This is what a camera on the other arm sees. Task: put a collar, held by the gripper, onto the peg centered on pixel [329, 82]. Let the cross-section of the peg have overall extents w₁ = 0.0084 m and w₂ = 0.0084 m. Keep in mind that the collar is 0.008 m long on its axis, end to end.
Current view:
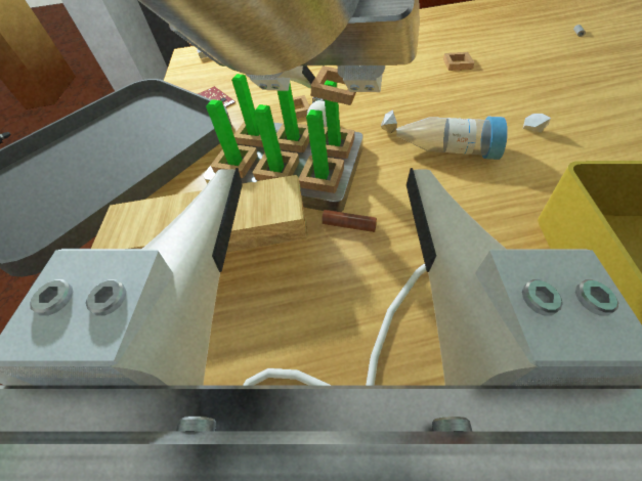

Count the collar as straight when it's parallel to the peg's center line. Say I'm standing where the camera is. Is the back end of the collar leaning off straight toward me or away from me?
Toward
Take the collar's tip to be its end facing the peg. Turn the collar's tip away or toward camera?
toward
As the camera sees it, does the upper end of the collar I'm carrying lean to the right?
Yes
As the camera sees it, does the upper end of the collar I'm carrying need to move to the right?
No
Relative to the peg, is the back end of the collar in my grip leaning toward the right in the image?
Yes
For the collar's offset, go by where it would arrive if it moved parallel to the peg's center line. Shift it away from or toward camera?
Away
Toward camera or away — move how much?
14.8 mm away from the camera.
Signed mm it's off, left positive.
-3.7 mm
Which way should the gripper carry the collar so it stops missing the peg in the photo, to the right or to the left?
It should carry it to the left.
